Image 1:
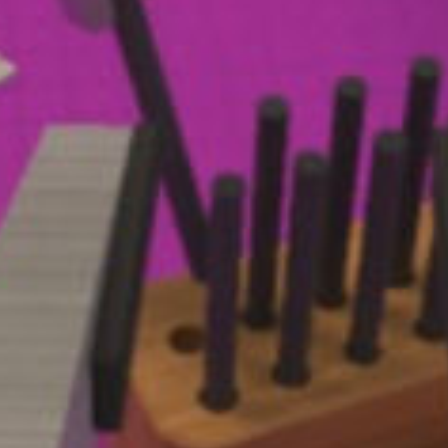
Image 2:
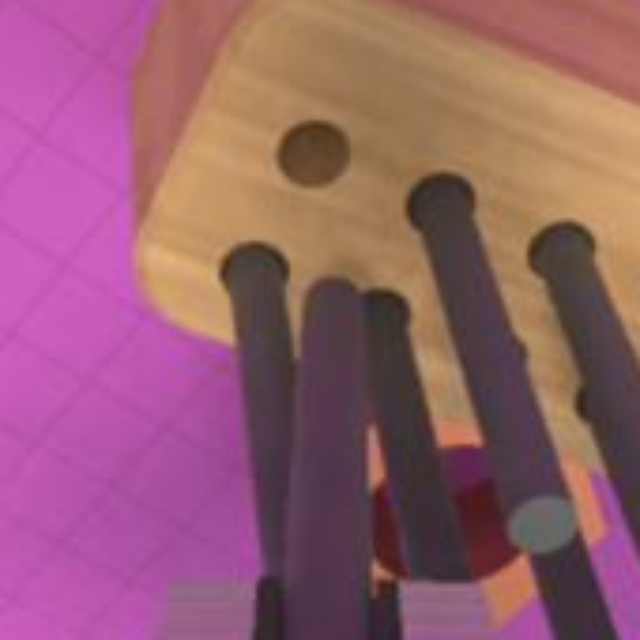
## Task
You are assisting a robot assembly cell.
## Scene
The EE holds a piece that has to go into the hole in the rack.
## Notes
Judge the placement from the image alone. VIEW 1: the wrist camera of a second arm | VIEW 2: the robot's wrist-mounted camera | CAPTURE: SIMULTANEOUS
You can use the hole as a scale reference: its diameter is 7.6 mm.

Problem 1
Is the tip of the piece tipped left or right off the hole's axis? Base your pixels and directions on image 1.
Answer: Right
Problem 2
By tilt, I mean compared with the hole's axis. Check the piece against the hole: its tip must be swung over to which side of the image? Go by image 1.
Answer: Left
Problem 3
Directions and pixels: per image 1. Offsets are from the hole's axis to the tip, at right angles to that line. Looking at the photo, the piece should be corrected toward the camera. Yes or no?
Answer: No
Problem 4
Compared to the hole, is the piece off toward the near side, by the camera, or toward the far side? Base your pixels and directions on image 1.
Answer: Toward the near side, 3 mm.
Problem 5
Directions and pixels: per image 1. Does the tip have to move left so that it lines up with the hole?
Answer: Yes
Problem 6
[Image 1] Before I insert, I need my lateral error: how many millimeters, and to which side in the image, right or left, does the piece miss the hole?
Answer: 3 mm, right
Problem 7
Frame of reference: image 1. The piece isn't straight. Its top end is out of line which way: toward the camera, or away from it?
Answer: away
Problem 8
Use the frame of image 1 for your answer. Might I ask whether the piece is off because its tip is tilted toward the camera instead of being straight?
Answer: Yes
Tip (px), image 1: (206,272)
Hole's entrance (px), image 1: (187,339)
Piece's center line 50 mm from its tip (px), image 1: (139,51)
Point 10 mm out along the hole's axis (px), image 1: (188,304)
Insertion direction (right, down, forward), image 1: [-0.05, 0.75, 0.66]
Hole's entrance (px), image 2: (313,154)
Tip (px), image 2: (332,305)
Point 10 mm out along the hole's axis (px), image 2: (323,201)
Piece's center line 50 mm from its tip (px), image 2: (328,534)
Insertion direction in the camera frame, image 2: [-0.10, -0.63, 0.77]
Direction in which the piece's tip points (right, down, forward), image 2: [0.02, -0.44, 0.90]
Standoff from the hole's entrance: 0.022 m
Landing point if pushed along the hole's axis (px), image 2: (310,194)
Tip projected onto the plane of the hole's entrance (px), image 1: (203,353)
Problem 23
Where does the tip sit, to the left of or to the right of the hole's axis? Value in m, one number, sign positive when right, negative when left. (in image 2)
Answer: -0.001
